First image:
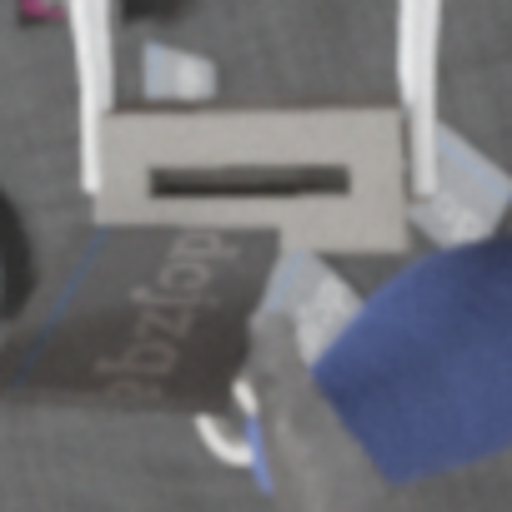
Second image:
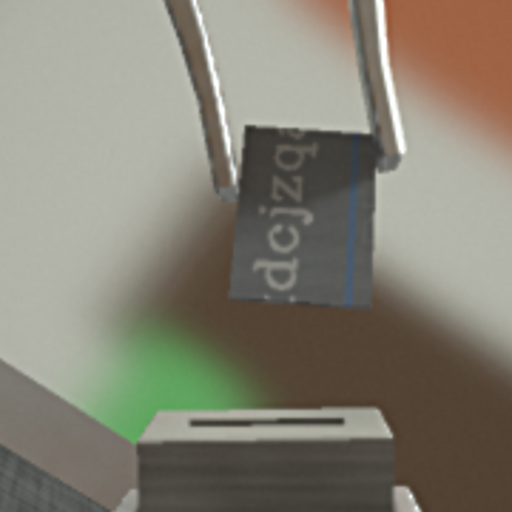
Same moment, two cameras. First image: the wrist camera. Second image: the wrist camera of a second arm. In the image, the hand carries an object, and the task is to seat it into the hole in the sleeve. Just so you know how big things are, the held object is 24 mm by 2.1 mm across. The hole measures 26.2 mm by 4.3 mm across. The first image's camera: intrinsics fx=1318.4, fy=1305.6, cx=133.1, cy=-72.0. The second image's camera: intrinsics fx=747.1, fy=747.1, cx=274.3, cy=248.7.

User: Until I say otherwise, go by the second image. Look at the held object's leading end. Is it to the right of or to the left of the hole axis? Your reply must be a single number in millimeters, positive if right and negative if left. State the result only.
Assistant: 6
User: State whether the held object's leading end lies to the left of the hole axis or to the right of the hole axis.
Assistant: Right
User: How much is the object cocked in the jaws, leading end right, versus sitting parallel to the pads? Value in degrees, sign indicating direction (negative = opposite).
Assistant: -14
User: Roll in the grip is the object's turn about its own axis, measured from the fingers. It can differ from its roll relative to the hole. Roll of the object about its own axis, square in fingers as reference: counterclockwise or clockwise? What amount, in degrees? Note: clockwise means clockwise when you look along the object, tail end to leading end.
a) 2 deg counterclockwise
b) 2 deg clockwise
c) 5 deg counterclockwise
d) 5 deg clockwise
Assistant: c
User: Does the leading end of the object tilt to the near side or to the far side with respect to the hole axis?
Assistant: Near side
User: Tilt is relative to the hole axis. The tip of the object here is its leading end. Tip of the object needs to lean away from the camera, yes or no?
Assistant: Yes
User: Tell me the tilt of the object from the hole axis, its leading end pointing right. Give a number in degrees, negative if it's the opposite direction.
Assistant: -5
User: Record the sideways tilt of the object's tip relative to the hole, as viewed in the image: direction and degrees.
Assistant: Left, 5°
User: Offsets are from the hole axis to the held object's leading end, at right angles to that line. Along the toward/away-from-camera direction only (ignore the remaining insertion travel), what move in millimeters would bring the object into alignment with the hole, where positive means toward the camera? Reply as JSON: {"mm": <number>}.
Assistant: {"mm": 3}
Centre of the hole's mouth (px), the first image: (247, 181)
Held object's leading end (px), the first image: (177, 231)
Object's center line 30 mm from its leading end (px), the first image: (104, 388)
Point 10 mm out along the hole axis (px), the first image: (238, 194)
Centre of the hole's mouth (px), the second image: (266, 422)
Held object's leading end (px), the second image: (299, 304)
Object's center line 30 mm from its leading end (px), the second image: (310, 141)
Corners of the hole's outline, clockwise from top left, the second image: (189, 420), (343, 417), (345, 424), (186, 426)
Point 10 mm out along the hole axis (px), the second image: (264, 362)
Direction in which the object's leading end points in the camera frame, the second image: [-0.07, 0.96, -0.28]
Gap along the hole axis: 19 mm
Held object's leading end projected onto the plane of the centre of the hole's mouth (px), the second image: (301, 417)
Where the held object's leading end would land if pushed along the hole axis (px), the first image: (201, 203)
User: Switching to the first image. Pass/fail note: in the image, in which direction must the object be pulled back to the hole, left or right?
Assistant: Right
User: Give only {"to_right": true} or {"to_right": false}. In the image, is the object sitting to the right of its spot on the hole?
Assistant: {"to_right": false}
